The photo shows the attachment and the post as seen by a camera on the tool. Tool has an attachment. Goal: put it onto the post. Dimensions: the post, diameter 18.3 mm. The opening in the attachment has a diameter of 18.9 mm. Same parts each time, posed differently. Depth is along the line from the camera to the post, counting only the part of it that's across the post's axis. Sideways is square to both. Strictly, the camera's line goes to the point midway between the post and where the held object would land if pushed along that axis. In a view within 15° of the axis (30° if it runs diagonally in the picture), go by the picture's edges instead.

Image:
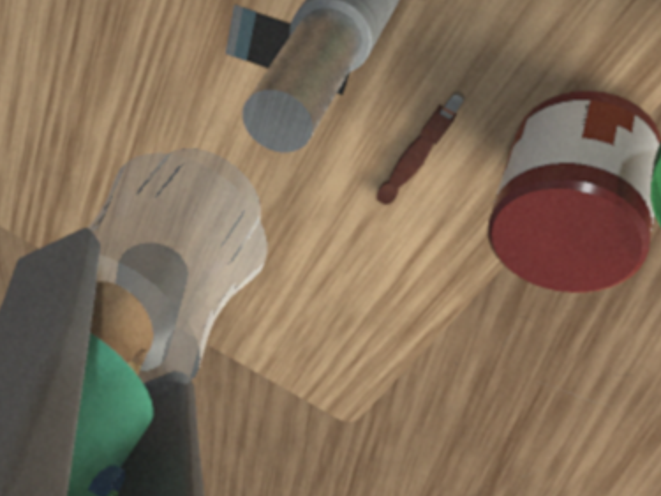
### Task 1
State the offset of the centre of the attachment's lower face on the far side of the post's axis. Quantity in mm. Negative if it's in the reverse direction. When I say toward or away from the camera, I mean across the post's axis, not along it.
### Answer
6.7
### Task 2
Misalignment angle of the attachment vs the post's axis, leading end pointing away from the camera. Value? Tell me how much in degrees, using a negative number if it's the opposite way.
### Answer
-2

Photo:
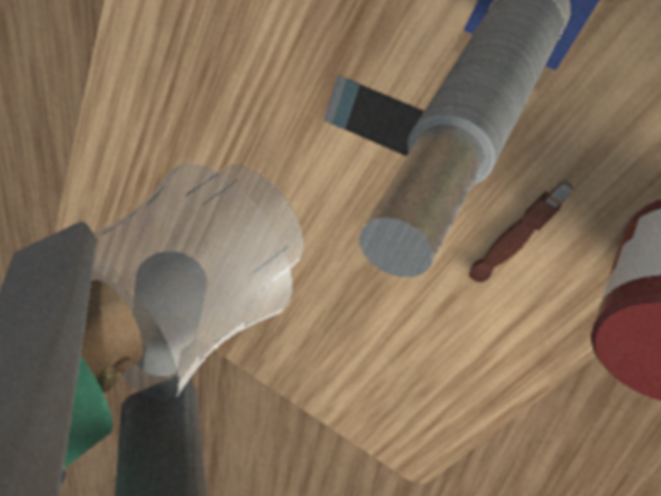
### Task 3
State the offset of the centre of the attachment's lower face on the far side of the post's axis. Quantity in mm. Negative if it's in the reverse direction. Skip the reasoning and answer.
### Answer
-9.4
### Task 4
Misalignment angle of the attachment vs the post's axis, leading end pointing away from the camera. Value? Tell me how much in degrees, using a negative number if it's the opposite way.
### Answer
-7

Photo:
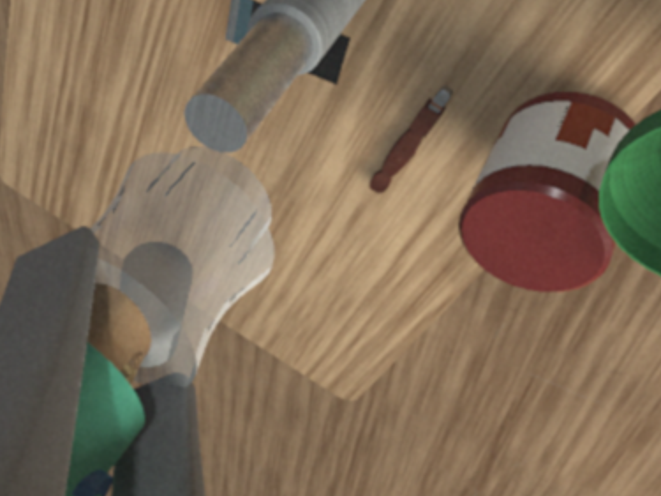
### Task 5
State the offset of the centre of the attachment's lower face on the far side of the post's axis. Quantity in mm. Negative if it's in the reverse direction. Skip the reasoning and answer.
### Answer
-12.5
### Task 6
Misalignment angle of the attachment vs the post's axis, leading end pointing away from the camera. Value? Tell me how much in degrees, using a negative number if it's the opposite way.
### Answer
-2

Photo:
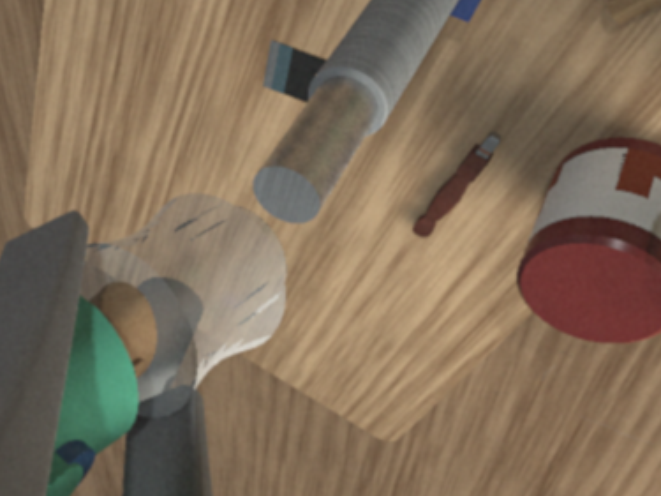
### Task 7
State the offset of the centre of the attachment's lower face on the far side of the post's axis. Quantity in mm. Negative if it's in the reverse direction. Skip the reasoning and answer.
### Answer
1.7
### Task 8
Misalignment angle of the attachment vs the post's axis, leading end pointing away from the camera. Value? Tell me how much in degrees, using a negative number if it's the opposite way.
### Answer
13

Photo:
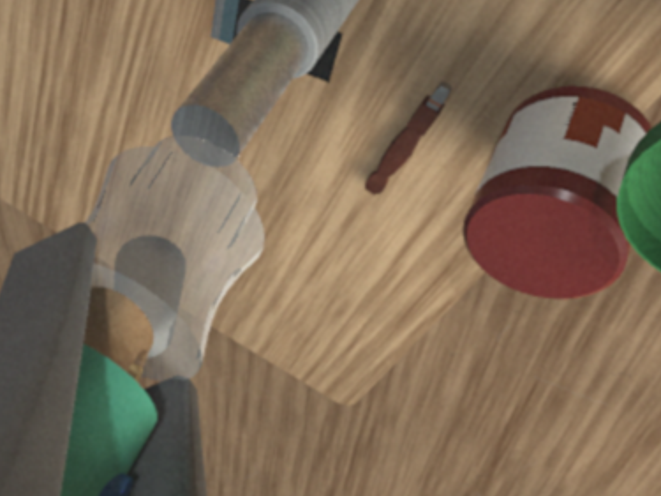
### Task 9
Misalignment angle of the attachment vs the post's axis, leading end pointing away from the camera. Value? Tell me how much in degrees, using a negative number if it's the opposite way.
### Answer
-3
